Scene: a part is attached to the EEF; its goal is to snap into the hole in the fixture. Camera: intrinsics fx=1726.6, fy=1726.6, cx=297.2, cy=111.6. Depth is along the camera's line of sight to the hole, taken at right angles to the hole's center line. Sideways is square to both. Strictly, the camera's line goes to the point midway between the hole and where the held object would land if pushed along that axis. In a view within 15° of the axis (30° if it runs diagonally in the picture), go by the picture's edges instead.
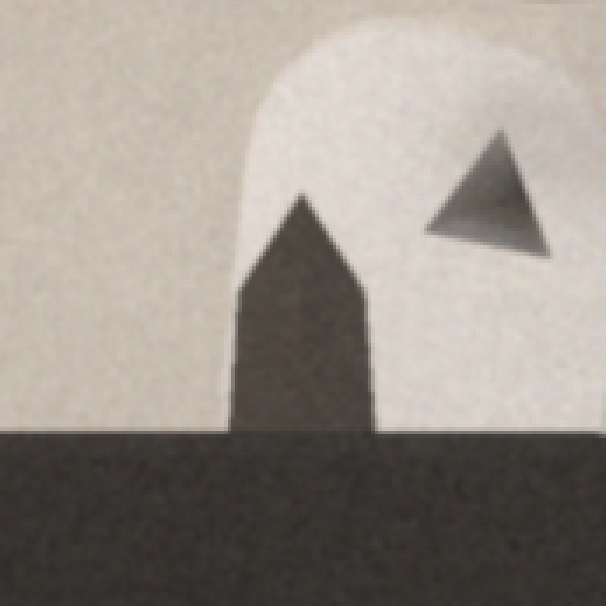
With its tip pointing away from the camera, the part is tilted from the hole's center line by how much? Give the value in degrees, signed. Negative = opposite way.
18

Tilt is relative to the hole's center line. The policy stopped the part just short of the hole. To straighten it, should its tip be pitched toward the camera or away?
Its tip should be pitched toward the camera.

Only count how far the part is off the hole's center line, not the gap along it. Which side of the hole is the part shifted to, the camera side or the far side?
The far side, 5 mm.

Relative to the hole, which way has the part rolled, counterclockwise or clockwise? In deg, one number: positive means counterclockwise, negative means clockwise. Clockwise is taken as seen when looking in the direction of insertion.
3

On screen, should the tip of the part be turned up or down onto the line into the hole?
down

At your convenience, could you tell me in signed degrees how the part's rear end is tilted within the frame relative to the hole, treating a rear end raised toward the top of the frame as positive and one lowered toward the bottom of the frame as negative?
-27°
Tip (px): (301, 258)
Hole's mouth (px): (492, 206)
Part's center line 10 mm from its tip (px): (302, 342)
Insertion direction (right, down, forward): [0.45, -0.09, 0.89]
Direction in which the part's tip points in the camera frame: [0.00, -0.40, 0.92]
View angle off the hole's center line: 22 degrees
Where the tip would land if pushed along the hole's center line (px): (422, 213)
